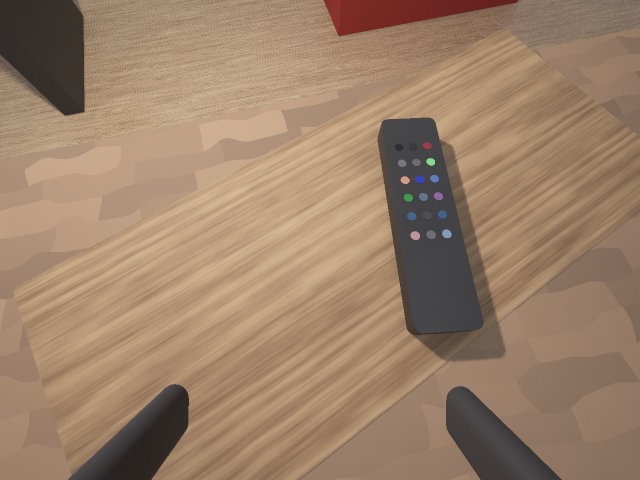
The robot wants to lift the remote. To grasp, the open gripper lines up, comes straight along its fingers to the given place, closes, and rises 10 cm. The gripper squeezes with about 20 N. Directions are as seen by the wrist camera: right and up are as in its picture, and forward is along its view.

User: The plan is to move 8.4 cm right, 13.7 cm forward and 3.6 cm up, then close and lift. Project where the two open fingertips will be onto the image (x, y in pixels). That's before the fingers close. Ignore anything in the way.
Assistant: [383, 257] and [484, 258]

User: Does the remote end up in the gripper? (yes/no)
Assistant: yes

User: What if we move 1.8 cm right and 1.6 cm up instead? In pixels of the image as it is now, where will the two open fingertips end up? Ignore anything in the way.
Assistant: [250, 355] and [507, 357]

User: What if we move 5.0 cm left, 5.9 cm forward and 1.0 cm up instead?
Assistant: [136, 321] and [291, 322]

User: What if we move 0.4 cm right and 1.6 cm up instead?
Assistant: [203, 355] and [460, 357]
